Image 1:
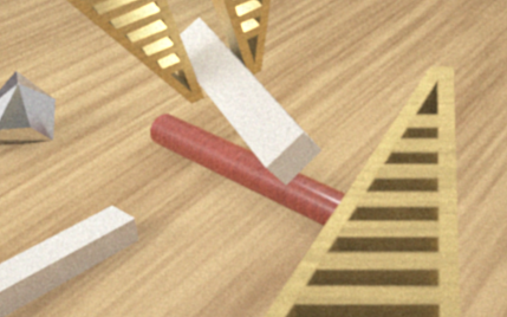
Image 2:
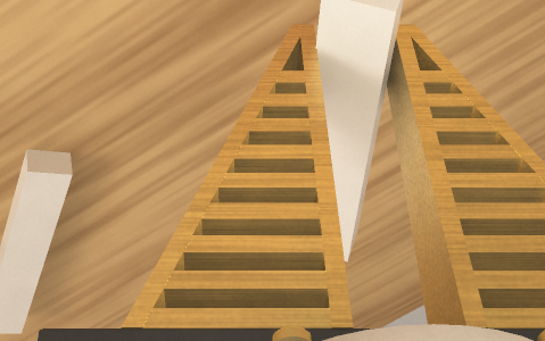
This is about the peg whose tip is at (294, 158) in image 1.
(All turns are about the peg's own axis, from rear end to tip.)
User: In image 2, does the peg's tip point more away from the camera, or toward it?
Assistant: Away
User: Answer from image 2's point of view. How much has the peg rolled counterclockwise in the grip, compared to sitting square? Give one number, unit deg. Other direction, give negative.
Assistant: -22
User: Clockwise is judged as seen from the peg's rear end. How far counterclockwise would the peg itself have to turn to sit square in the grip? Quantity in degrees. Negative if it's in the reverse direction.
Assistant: 22
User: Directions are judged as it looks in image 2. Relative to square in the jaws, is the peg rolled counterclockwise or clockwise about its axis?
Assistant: Clockwise
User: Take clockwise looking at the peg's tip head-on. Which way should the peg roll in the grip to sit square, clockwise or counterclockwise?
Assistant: Clockwise
